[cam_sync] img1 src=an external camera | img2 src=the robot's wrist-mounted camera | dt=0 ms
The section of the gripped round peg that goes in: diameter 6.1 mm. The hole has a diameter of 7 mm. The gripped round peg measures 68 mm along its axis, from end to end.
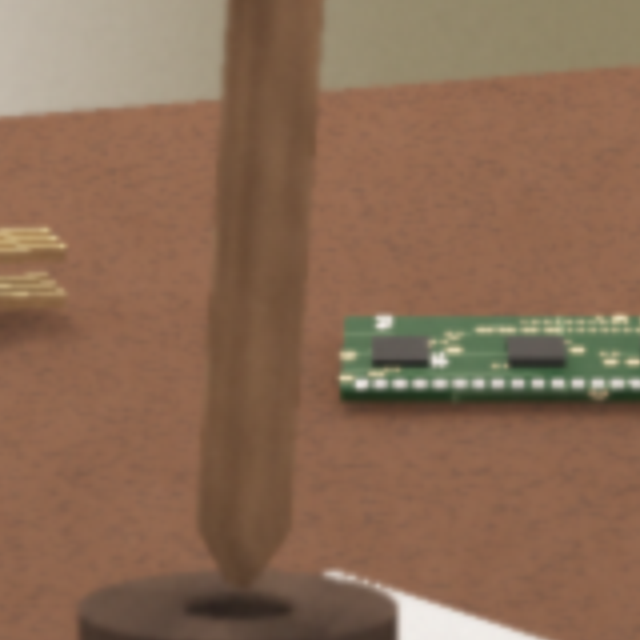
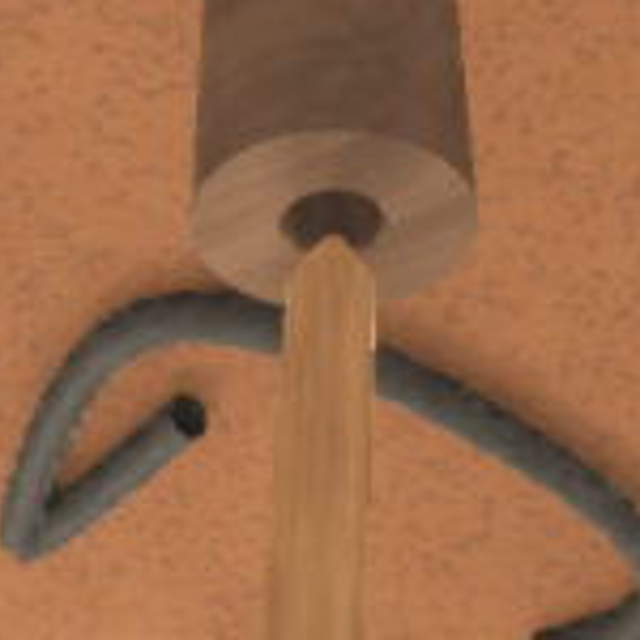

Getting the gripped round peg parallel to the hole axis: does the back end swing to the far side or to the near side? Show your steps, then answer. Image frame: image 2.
If it were straight, the gripped round peg would be seen about 54° from end-on
It's seen about 53° from end-on
Its back end leans 54 - 53 = 1° to the near side, so its leading end points to the far side
Answer: far side
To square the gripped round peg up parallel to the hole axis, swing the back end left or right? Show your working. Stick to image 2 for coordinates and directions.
Leading end at (333, 241)
20 mm back along its center line: (319, 519)
If it were straight, that would be at (339, 525)
The difference has a component of 19.7 px left
At about 16.52 px/mm, that's 19.7 / 16.52 = 1.2 mm
Its back end leans asin(1.2 / 20) = 3° that way, so its leading end points right
Answer: right
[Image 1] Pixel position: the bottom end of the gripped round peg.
(239, 584)
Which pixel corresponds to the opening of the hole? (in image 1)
(238, 605)
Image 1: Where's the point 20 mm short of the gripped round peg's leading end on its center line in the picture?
(258, 272)
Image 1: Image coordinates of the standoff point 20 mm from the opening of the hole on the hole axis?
(236, 295)
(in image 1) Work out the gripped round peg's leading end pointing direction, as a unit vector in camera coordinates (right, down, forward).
[-0.04, 0.98, 0.22]
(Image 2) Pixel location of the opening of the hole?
(334, 224)
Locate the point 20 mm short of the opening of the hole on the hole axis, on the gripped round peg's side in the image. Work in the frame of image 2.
(339, 503)
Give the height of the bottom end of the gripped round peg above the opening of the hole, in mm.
1.4
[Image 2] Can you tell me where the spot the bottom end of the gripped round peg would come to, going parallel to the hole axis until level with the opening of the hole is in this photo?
(333, 224)
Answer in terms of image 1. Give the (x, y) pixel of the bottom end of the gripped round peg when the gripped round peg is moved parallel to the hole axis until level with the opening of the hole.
(239, 605)
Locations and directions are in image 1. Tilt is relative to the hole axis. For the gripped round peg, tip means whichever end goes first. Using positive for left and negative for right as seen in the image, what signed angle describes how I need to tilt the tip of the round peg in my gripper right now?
-4°
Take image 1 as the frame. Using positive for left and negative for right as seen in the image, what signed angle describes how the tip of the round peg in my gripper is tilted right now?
4°
